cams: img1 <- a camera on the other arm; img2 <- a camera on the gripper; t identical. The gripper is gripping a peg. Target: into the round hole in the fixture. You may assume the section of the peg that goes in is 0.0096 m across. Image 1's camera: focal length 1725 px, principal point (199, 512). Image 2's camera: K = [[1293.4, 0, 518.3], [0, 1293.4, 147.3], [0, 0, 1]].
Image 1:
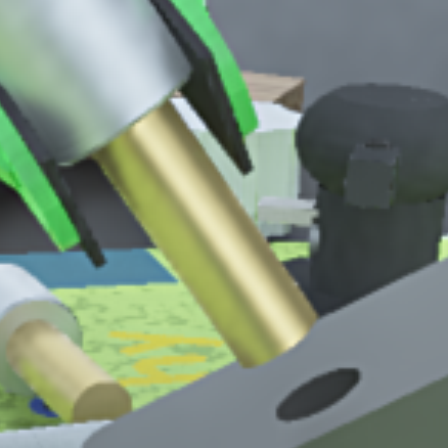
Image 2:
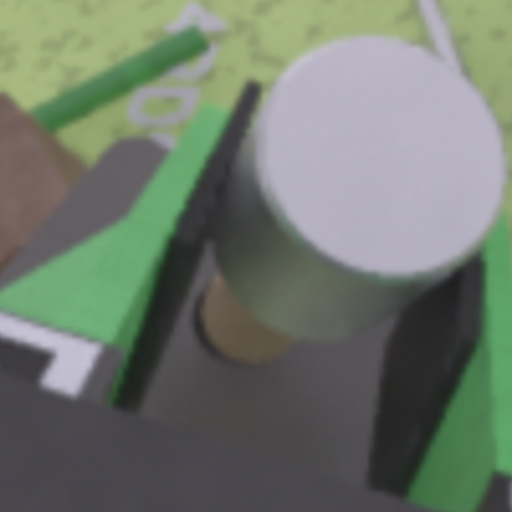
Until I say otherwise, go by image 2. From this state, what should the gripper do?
Tilt the peg's tail end 6° left and 3° farther from the camera, pivoting on its tip. Move the peg 0.8 mm left and 1.5 mm farther from the camera. Then push it straight in.
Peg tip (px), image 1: (278, 340)
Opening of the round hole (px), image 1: (317, 394)
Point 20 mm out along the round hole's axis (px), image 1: (231, 230)
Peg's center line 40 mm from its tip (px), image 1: (54, 15)
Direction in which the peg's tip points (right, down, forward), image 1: [0.56, 0.76, 0.32]
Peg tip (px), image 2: (253, 312)
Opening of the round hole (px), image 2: (243, 317)
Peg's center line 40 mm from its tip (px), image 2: (361, 185)
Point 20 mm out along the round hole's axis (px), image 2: (266, 249)
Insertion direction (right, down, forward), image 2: [-0.28, 0.41, 0.87]
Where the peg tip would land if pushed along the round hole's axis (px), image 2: (246, 333)
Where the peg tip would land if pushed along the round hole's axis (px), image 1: (307, 394)
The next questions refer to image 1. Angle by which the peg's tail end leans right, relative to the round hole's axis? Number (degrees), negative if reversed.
-6
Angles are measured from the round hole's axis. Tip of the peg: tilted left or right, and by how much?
Right by 6°
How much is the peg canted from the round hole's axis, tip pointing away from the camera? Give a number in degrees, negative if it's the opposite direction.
-2
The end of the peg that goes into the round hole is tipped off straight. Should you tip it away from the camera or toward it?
away
